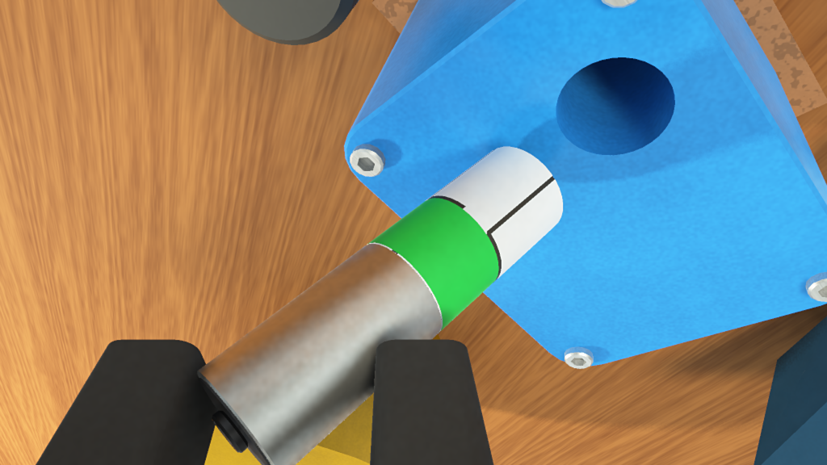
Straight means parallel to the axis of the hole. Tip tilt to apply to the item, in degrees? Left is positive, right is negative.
+31.7°

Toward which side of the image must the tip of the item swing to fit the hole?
Left

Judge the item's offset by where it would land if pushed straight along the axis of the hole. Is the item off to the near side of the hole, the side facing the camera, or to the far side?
far

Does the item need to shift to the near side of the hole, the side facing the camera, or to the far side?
near

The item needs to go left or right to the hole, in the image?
Right
